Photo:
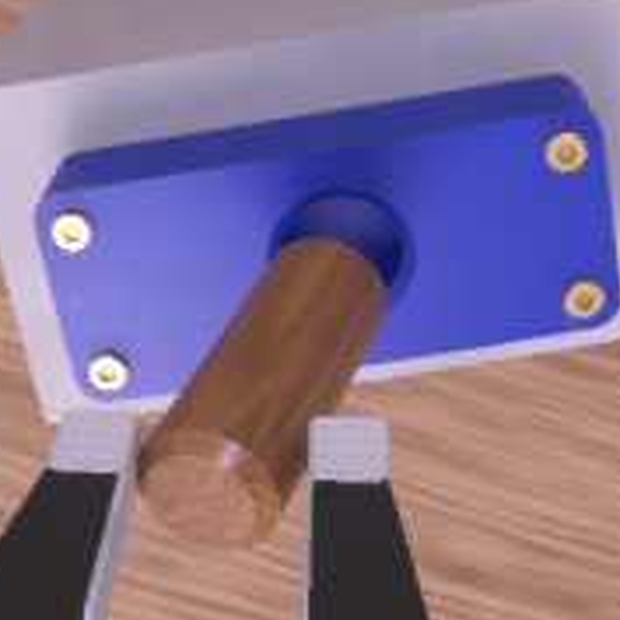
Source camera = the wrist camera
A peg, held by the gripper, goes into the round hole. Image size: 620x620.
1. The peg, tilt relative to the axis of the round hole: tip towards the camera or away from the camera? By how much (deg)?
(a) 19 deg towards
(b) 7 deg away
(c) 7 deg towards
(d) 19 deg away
c
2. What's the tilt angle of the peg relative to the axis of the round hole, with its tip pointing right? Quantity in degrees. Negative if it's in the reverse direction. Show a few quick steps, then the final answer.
Tip at (330, 286)
30 mm back along its center line: (252, 414)
If it were straight, that would be at (328, 397)
The difference has a component of 76.3 px left
At about 8.77 px/mm, that's 76.3 / 8.77 = 8.7 mm
Its tail end leans asin(8.7 / 30) = 17° that way, so its tip points right
=> 17
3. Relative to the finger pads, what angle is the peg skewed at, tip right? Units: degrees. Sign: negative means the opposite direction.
17
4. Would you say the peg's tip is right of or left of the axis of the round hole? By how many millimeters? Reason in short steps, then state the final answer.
Tip at (330, 286), round hole at (341, 258)
Gap along the axis ≈ 9.3 mm
Pushed straight in, it lands at (330, 258)
Its miss has a component of 11.0 px left
Scale that way ≈ 7.24 px/mm
Offset = 11.0 / 7.24 = 1.5 mm
=> 1.5 mm left
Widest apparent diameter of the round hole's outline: 123 px
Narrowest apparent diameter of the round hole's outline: 111 px
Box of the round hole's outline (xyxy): [280, 201, 402, 313]
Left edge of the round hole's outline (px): (280, 258)
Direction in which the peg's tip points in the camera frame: [0.31, -0.36, 0.88]
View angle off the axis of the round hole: 24 deg
